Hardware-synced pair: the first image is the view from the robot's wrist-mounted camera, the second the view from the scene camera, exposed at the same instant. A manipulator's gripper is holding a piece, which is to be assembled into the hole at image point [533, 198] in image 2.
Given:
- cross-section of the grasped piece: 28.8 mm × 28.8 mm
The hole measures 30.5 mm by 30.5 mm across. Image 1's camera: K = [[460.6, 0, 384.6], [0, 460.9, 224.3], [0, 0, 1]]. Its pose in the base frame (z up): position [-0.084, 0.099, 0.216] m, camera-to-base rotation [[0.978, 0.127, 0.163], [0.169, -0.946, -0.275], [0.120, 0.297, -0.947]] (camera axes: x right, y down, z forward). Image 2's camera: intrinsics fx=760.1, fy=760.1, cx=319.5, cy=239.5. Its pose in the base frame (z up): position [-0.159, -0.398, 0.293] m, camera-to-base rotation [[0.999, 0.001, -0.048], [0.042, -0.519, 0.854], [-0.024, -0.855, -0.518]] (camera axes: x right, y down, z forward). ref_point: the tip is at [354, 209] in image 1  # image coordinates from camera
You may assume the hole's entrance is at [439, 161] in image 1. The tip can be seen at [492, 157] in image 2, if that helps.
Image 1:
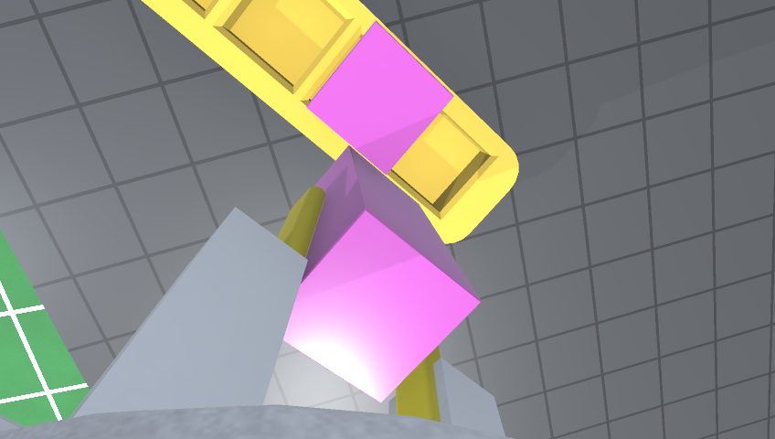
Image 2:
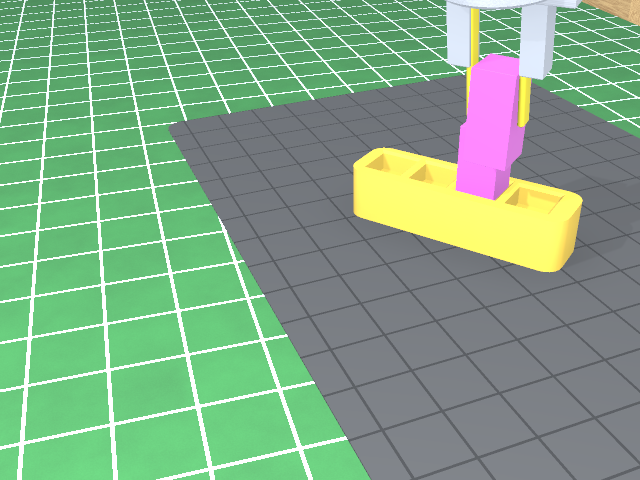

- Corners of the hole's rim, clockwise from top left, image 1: [437, 104], [492, 156], [440, 213], [384, 165]
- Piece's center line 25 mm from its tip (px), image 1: [359, 238]
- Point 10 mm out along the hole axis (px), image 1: [445, 165]
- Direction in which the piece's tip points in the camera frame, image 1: [-0.12, -0.33, 0.94]
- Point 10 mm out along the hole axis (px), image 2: [534, 185]
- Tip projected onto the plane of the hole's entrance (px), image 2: [487, 207]
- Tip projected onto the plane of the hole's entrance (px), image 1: [349, 184]

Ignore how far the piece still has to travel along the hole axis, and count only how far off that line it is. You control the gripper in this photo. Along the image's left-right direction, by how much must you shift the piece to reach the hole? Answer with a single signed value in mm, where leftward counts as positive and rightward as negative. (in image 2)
-29.7 mm

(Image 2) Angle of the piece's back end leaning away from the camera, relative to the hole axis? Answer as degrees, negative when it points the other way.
-2

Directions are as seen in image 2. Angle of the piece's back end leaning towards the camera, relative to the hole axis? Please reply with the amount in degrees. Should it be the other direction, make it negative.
2

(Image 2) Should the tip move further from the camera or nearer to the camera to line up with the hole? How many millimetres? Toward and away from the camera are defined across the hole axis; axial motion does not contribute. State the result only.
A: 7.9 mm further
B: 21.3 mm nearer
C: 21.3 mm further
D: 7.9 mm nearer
C

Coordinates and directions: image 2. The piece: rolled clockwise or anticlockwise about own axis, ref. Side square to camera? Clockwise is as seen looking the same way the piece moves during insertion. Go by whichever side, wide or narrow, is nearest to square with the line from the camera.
Clockwise
